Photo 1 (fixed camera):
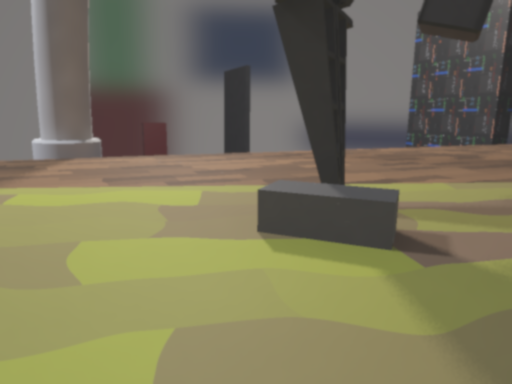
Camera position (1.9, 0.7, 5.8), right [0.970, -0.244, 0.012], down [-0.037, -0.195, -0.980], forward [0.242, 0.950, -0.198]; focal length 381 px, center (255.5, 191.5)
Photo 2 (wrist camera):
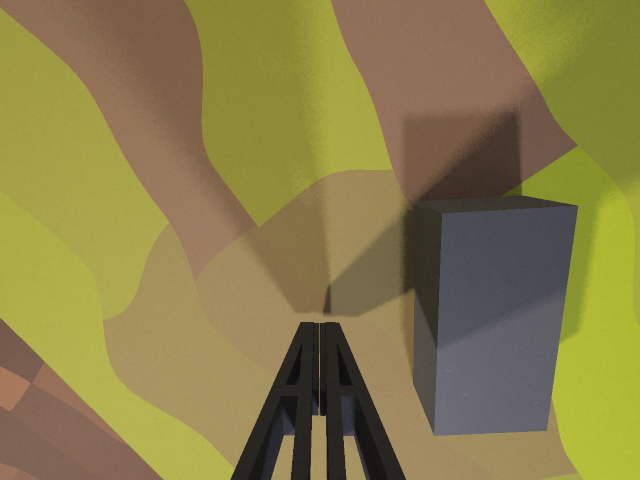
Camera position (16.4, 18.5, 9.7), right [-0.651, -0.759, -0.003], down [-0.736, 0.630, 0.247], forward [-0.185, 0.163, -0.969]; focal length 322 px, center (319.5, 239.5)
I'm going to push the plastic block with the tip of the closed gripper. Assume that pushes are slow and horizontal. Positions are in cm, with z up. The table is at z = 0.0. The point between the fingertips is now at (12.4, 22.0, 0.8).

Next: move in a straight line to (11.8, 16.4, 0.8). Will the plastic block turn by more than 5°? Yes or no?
Yes

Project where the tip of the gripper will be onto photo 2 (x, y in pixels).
(484, 235)

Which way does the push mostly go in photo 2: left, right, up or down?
right

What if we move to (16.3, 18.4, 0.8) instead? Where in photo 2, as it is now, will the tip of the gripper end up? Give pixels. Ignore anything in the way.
(326, 159)

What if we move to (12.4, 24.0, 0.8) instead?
(272, 369)

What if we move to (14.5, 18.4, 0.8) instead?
(370, 207)

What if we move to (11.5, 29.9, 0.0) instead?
(177, 462)
